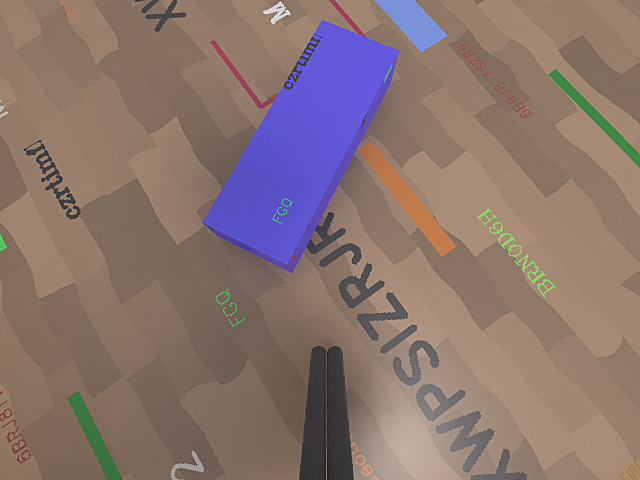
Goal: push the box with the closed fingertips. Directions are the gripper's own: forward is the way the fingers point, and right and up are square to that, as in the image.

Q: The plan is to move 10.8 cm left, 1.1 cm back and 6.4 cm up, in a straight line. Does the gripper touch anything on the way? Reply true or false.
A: false

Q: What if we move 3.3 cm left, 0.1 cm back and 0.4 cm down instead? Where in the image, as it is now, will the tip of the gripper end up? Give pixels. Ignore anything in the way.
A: (243, 371)
